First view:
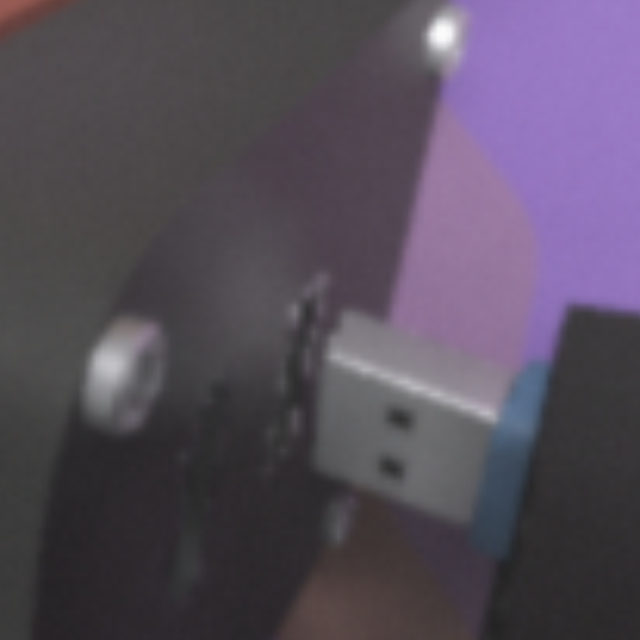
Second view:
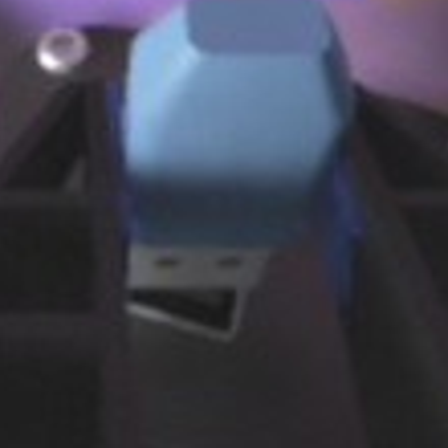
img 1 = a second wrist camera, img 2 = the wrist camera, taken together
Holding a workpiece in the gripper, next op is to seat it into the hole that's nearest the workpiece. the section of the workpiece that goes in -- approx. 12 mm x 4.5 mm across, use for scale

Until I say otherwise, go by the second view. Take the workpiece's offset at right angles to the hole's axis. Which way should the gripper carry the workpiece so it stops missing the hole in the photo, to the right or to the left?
It should carry it to the left.

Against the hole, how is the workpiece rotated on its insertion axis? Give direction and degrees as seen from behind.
Anticlockwise 19°

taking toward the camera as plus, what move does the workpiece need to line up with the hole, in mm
+2 mm

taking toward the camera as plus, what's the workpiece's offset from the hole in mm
-2 mm
